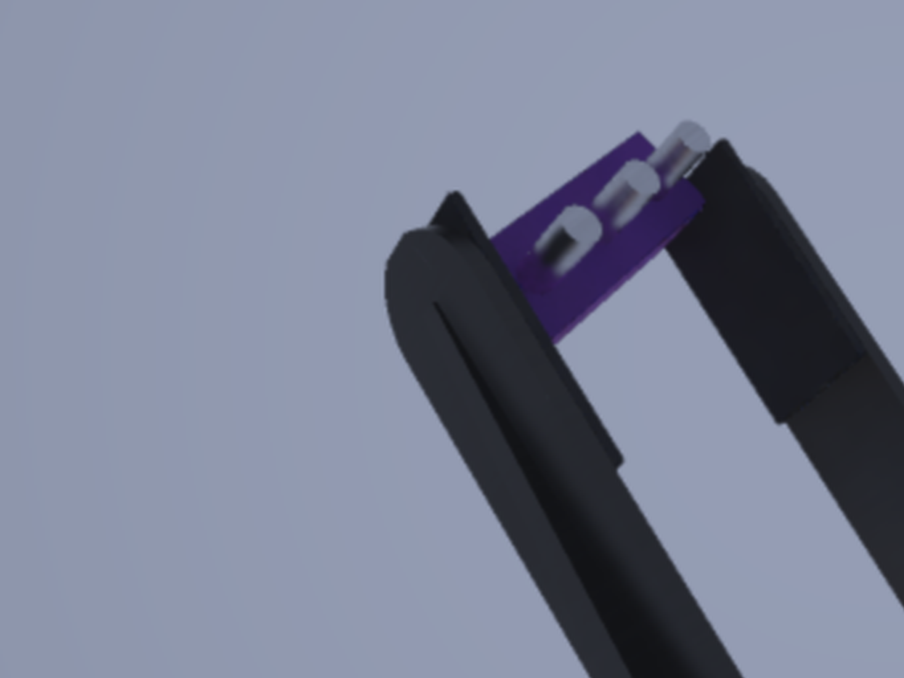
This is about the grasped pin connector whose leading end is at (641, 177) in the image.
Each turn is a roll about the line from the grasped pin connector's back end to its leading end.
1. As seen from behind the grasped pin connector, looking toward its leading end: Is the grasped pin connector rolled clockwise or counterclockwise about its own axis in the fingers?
Clockwise
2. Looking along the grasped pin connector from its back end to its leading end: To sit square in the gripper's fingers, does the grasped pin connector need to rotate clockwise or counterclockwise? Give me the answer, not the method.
Counterclockwise
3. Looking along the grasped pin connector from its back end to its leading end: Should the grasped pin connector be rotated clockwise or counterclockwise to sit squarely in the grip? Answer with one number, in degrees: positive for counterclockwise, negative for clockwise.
19
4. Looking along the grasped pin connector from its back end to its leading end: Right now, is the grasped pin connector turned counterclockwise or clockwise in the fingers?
Clockwise
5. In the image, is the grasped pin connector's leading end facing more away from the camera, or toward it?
Toward
